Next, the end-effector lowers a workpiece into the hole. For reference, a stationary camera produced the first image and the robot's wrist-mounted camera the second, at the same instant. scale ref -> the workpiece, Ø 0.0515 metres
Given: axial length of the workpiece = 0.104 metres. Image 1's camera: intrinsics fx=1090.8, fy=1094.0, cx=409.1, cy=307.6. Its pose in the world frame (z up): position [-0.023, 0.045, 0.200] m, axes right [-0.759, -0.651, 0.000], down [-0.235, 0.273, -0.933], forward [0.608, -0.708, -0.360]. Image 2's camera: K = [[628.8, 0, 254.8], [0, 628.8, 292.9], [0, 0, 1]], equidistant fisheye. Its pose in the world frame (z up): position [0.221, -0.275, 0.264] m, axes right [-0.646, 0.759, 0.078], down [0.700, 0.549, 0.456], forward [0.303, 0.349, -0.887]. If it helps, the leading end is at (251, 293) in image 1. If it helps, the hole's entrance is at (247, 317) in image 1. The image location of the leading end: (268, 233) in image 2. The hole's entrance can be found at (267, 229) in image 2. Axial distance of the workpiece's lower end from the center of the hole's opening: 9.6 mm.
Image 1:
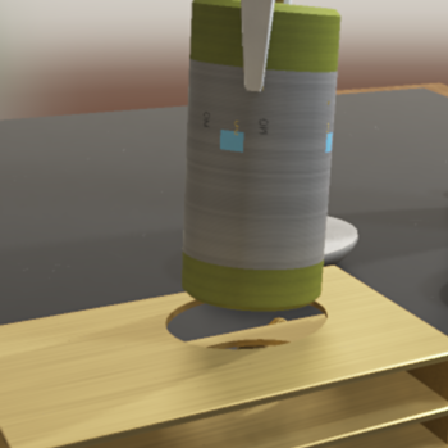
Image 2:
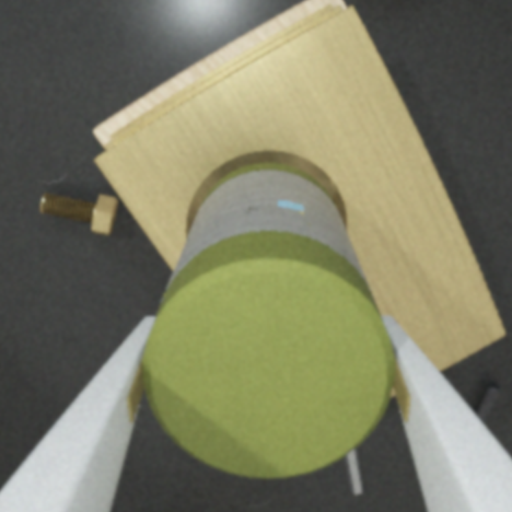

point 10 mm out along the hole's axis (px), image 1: (245, 292)
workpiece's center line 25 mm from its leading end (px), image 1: (255, 227)
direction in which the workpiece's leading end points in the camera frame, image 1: [-0.09, 0.96, 0.27]
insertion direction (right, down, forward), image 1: [0.00, 0.93, 0.36]
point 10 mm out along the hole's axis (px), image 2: (270, 239)
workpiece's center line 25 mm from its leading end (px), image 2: (268, 256)
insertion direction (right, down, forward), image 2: [-0.08, -0.46, 0.89]
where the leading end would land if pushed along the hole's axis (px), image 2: (265, 224)
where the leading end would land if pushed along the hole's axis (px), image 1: (253, 317)
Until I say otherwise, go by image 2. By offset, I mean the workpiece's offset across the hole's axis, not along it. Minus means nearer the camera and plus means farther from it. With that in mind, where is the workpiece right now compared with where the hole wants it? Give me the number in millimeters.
-2.3 mm
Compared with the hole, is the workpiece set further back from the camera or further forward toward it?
Further forward
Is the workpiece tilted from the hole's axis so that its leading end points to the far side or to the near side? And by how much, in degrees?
6 degrees to the far side
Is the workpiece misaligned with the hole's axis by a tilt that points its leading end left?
no
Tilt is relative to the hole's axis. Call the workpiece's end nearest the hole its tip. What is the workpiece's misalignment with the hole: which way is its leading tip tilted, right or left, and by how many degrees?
Right, 4 degrees
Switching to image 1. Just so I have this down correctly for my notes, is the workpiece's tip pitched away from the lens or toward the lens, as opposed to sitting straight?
Toward
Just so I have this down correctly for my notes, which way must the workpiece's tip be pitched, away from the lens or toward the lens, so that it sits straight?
Away
